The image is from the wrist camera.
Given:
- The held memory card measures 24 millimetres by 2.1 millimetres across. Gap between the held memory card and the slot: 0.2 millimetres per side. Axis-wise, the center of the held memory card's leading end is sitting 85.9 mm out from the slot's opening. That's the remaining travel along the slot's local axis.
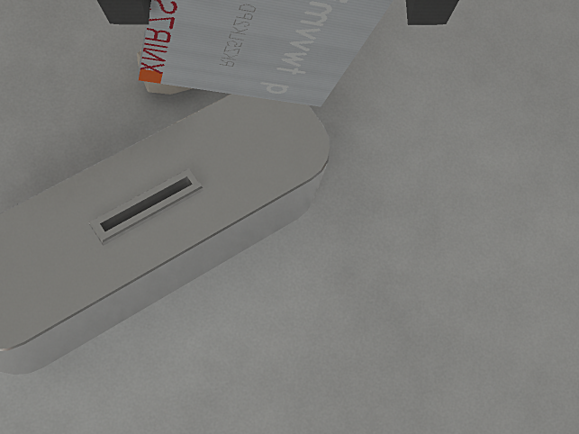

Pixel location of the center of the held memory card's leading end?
[232, 87]
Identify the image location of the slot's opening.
[146, 203]
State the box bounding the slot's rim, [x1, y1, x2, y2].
[99, 176, 192, 231]
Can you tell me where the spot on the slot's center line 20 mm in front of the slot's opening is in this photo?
[142, 164]
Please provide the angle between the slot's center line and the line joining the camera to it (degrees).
25 degrees
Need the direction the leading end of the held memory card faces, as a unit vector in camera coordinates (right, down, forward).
[-0.27, 0.18, 0.95]
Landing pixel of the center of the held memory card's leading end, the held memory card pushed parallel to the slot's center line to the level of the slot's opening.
[209, 293]
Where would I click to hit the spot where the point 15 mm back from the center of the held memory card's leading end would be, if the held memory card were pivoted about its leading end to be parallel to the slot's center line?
[241, 10]
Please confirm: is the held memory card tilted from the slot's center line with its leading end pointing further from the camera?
Yes
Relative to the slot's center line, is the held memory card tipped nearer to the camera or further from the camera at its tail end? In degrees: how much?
Nearer, 6 degrees
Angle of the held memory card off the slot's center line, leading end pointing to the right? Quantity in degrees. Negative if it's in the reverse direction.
-7
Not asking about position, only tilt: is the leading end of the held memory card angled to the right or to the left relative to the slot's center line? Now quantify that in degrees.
Left, 7 degrees
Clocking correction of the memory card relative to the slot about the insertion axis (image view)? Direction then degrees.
CCW 34 deg
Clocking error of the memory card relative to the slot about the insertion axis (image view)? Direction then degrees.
CW 34 deg
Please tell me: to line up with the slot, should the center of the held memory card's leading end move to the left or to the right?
Left
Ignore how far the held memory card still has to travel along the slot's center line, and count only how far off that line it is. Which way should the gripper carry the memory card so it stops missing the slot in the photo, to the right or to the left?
It should carry it to the left.
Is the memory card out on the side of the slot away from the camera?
No
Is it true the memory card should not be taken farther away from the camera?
No
